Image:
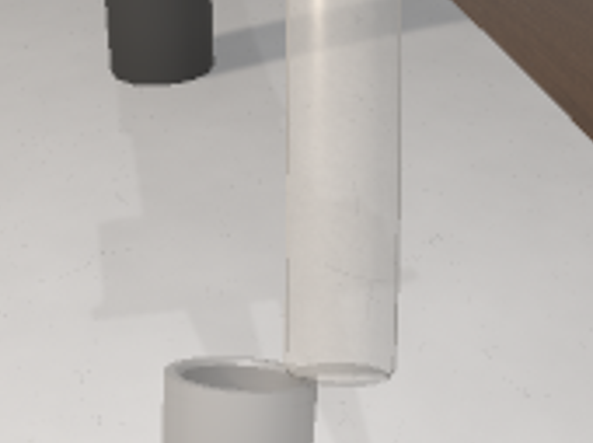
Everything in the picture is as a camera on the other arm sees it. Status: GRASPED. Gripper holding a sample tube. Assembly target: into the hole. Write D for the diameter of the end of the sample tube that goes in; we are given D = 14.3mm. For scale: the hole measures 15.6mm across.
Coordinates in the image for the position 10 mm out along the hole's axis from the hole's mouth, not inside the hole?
(246,296)

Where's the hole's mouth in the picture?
(241,373)

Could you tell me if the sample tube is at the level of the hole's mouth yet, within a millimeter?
yes

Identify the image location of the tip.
(339,374)

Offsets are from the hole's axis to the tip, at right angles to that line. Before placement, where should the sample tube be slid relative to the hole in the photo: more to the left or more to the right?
It should be slid more to the left.

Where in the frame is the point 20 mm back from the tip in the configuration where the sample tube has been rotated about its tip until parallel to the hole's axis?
(352,218)

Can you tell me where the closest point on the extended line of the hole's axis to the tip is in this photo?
(241,369)

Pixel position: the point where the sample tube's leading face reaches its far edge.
(337,362)

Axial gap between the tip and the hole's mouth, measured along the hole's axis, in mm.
1 mm

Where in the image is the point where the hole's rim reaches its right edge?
(302,378)

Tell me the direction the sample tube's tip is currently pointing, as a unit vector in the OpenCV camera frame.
[-0.01, 0.99, 0.11]

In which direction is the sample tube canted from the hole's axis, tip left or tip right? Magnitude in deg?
3° right

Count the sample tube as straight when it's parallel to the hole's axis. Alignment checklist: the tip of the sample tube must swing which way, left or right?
left

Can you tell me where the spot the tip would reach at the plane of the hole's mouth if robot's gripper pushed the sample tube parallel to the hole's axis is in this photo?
(339,378)

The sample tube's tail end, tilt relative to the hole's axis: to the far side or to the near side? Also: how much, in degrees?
1° to the near side

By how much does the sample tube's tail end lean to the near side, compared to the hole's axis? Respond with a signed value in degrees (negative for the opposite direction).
+1
